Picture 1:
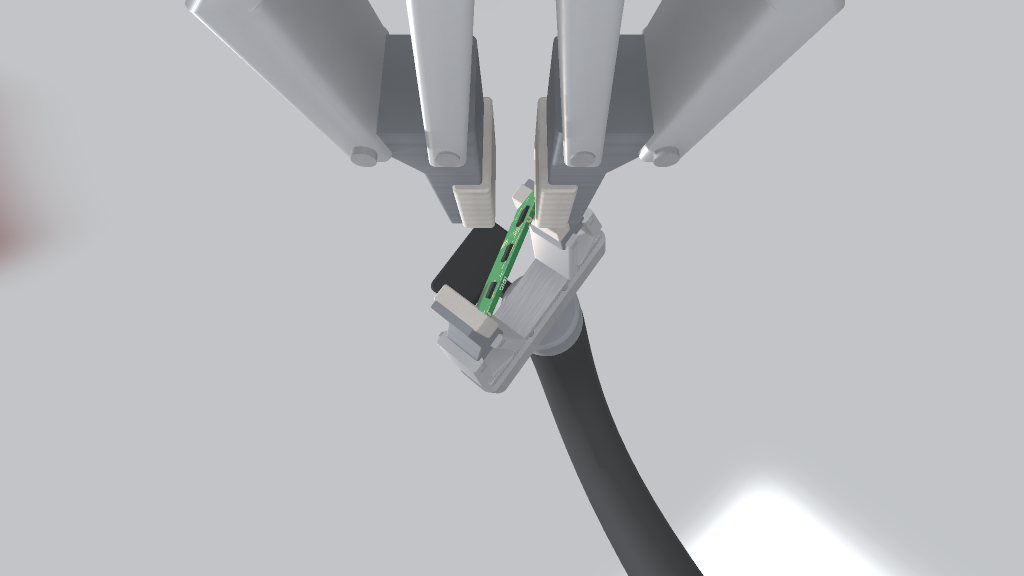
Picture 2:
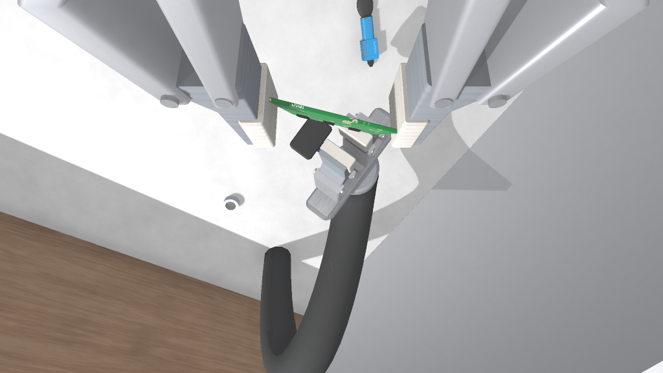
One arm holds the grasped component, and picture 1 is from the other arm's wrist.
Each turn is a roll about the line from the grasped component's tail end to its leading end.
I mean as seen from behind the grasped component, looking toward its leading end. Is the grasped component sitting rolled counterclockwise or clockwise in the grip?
clockwise

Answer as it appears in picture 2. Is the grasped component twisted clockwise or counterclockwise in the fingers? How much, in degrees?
clockwise, 14°

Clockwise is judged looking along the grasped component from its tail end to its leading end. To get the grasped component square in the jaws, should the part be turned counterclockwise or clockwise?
counterclockwise
